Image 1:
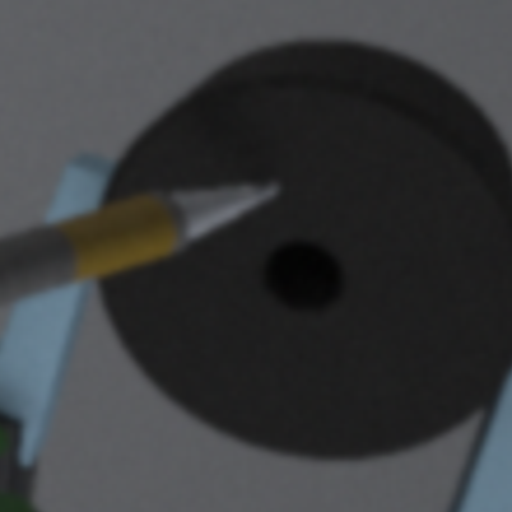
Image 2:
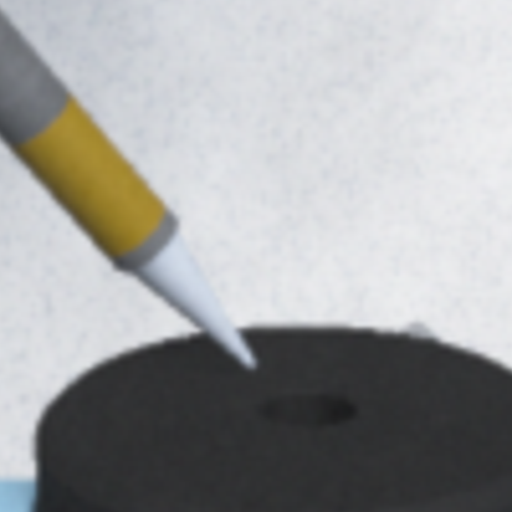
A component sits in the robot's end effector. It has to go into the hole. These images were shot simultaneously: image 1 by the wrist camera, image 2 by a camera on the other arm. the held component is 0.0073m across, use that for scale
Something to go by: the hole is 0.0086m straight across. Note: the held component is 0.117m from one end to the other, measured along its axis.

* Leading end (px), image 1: [277, 187]
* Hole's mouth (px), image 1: [302, 275]
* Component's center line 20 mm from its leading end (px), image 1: [147, 226]
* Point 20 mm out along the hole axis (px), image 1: [286, 316]
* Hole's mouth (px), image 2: [308, 407]
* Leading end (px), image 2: [251, 365]
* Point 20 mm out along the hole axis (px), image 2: [310, 191]
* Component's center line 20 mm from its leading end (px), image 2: [128, 222]
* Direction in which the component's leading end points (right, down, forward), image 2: [0.54, 0.71, 0.44]
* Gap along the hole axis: 0 mm
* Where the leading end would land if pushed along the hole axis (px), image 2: [251, 368]
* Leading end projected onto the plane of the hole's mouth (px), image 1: [277, 186]

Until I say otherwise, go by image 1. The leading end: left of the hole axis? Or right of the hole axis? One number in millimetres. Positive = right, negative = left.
-3

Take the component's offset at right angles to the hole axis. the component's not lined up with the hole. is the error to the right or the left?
to the left

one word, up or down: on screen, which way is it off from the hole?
up

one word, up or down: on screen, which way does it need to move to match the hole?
down

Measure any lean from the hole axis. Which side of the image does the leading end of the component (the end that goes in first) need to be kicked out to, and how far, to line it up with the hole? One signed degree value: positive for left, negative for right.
37°

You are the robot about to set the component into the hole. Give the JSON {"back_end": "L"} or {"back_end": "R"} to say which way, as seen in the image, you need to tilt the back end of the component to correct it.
{"back_end": "R"}

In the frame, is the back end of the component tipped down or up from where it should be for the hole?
down

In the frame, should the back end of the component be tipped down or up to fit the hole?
up

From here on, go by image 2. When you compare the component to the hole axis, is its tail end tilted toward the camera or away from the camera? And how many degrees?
20° toward
